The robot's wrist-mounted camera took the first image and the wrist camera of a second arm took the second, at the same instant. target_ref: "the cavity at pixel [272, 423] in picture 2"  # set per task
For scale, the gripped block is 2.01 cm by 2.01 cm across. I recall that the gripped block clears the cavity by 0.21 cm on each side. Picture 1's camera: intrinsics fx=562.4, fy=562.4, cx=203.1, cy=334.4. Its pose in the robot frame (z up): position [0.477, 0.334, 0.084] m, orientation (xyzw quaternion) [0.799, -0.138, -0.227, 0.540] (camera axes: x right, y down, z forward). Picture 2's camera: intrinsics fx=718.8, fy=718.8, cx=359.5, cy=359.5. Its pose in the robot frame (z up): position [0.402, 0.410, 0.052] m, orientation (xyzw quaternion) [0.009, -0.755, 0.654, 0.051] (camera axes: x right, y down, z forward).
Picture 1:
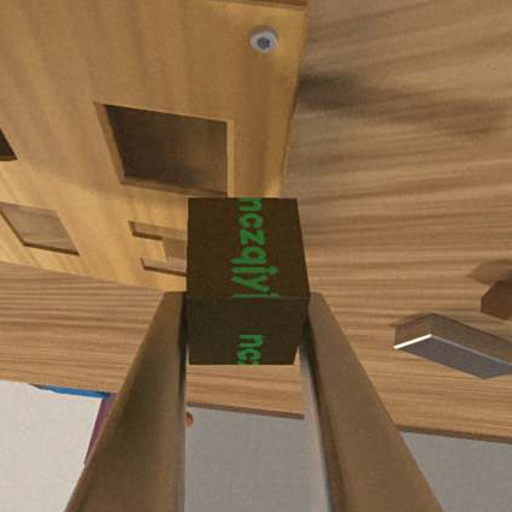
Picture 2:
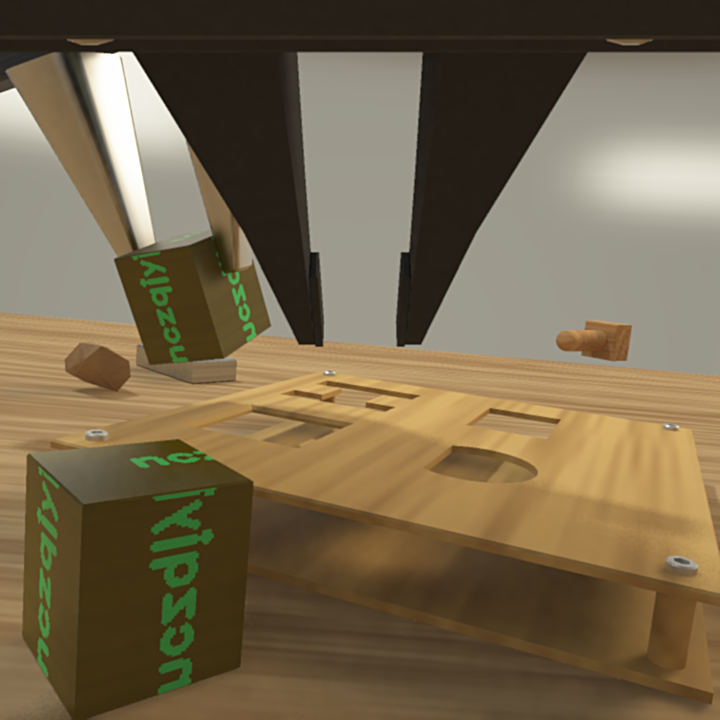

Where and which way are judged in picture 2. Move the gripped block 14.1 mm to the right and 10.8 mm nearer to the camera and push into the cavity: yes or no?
No. Tilt the gripped block's rear end 19° to the right and 8° further from the camera, pivoting on its leading end. Then make that move, and guide it straight in.
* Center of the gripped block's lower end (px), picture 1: (239, 236)
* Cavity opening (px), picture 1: (169, 156)
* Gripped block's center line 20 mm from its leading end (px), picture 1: (243, 315)
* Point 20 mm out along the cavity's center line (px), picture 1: (146, 239)
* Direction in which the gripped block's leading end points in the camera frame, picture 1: [0.00, -0.81, 0.58]
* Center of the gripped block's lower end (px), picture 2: (212, 345)
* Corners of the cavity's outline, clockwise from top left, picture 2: (191, 424), (252, 406), (345, 423), (295, 445)
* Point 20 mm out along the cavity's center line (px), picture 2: (278, 332)
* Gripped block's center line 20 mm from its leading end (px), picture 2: (185, 259)
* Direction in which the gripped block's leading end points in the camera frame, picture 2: [0.22, 0.92, 0.31]
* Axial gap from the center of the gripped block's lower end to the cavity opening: 14.7 mm
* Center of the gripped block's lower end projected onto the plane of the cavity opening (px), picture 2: (208, 409)
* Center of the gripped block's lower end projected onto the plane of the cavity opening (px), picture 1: (252, 174)

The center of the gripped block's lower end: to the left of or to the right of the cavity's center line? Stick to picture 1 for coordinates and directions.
Right

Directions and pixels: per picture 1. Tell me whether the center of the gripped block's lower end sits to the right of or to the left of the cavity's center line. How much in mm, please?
Right, 17.8 mm

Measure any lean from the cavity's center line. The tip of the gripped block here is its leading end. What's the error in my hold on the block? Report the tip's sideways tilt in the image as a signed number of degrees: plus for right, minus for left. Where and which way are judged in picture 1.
-9°

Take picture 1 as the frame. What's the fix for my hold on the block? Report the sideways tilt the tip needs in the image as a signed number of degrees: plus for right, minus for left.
9°
